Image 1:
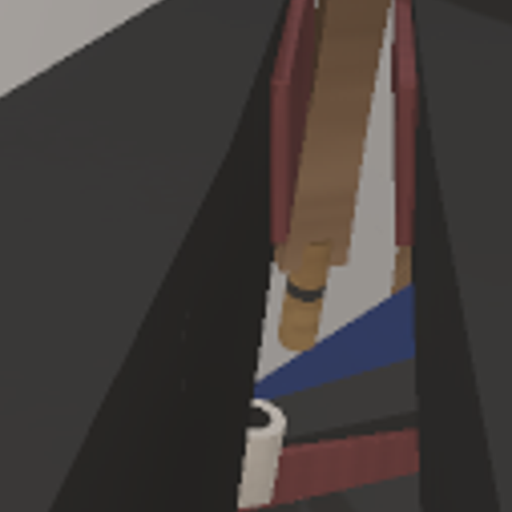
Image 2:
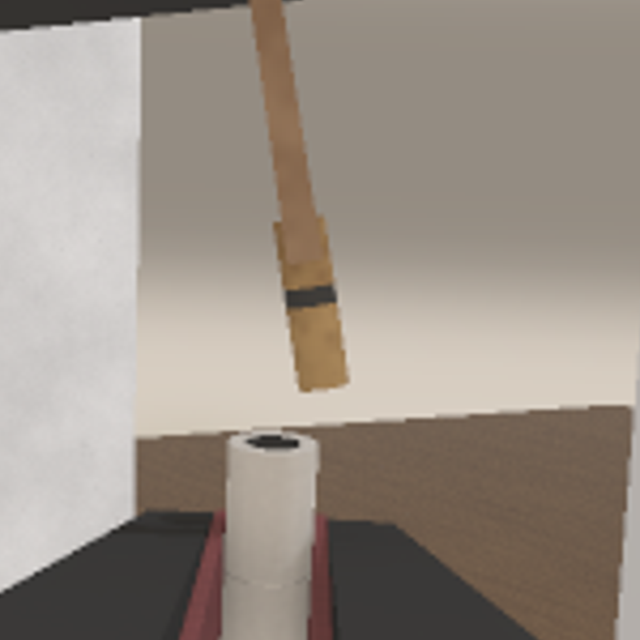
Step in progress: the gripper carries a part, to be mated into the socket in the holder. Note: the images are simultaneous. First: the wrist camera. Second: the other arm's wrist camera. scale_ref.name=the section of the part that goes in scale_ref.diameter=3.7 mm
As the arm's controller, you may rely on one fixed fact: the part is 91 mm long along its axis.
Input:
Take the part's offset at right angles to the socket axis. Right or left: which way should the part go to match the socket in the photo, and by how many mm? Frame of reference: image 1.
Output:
Left, 3.0 mm

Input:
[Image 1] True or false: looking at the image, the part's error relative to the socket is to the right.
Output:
True

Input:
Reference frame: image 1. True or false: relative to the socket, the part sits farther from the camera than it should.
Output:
True

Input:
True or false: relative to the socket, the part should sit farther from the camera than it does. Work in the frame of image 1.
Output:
False

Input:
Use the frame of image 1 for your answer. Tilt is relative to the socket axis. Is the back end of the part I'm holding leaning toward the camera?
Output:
Yes.
